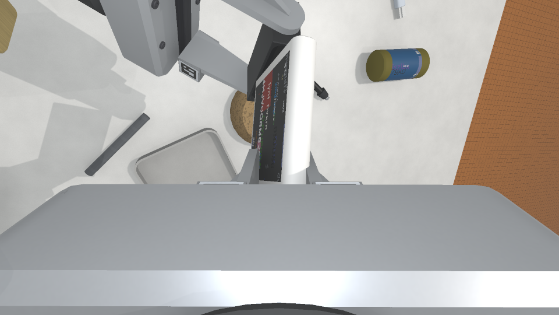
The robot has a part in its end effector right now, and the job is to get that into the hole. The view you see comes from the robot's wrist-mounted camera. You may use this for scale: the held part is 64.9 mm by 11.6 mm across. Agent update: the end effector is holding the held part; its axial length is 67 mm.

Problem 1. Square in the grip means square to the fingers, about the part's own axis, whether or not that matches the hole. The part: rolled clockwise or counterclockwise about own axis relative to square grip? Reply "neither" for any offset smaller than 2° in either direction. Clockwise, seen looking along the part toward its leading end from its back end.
clockwise

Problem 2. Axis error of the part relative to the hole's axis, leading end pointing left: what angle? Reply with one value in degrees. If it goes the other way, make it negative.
-5

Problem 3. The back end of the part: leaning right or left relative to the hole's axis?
left

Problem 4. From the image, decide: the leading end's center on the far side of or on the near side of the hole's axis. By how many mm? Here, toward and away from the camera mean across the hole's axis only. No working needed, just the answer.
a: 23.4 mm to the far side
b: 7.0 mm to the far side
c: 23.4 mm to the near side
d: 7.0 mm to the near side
c

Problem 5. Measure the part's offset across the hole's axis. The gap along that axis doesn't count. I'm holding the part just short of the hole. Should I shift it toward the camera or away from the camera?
I should shift it away from the camera.

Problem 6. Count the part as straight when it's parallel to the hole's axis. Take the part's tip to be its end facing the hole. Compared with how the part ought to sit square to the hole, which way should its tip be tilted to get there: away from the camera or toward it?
Away from the camera

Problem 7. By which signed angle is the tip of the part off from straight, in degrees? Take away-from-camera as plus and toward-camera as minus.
-9°

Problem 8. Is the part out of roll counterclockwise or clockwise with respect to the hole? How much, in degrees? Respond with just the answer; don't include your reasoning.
3° clockwise

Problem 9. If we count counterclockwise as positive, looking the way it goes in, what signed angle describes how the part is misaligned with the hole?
-3°

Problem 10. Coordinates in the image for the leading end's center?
(281, 65)

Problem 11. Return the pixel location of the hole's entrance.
(269, 78)

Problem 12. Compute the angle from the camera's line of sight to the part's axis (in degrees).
66

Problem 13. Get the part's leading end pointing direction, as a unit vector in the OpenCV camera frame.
[0.07, -0.99, 0.09]

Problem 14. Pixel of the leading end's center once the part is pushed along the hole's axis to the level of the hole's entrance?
(280, 55)

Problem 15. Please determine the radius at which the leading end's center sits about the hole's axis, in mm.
24.4
